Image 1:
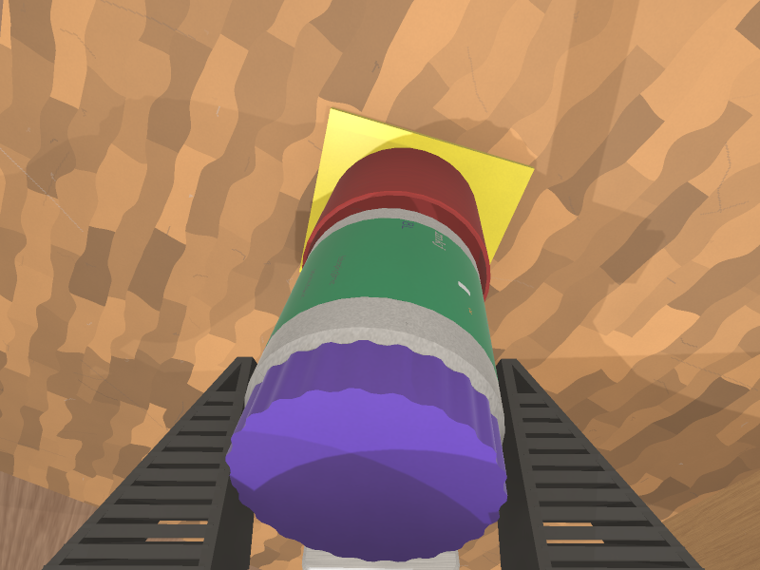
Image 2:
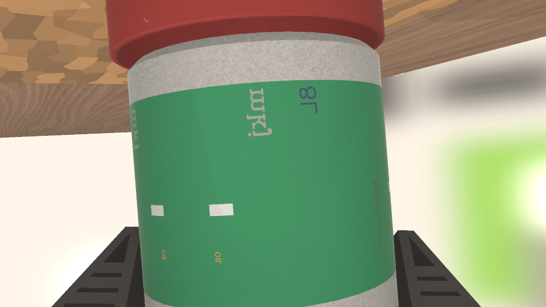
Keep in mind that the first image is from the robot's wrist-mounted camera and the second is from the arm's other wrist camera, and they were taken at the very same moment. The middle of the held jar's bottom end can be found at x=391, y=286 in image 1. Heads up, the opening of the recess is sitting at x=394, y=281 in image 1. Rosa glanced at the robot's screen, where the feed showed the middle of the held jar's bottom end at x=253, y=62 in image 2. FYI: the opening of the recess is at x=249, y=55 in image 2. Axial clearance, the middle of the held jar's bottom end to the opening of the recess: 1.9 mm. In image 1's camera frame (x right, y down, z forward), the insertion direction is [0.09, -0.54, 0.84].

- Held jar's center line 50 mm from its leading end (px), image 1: x=375, y=403
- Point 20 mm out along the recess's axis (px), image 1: x=389, y=317
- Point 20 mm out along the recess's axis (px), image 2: x=256, y=141
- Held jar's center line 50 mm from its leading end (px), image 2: x=270, y=278
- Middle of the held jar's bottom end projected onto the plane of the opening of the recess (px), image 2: x=253, y=54
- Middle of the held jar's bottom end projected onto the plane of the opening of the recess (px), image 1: x=391, y=283

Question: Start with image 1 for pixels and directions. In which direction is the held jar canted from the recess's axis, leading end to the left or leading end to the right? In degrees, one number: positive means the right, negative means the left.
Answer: 0

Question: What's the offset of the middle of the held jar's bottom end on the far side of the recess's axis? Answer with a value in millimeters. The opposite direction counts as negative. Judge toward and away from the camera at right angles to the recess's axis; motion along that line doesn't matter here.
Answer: 1

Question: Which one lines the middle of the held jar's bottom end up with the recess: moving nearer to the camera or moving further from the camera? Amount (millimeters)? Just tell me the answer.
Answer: Nearer, 1 mm

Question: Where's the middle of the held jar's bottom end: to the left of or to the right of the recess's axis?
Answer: Left
